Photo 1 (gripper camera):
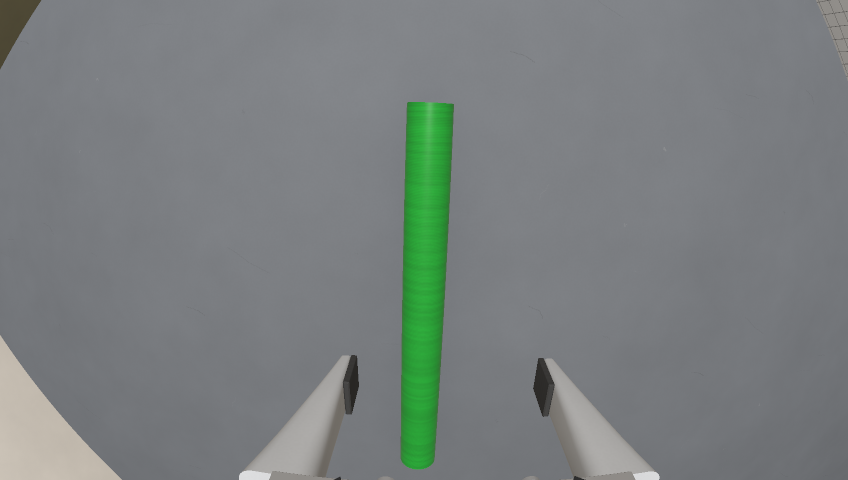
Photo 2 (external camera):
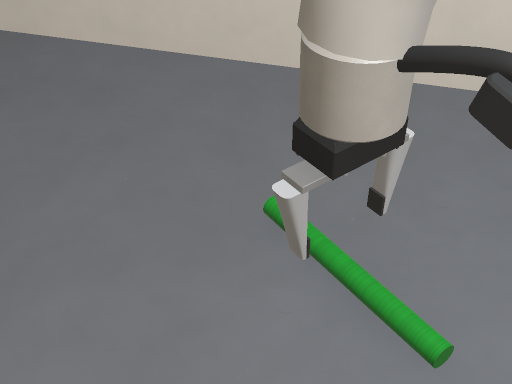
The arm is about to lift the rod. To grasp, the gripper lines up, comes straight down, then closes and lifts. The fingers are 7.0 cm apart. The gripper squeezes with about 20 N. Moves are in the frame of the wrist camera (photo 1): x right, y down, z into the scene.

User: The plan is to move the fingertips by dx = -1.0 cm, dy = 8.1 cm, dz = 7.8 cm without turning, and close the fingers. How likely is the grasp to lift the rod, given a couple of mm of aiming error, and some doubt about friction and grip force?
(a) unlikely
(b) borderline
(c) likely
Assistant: b

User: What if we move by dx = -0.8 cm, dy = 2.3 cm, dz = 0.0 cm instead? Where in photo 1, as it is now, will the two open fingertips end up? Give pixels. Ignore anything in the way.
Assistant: (341, 423) and (513, 427)

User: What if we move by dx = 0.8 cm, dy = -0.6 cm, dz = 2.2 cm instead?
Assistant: (384, 343) and (541, 345)

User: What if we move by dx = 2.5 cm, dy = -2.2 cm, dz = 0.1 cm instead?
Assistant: (422, 315) and (595, 316)
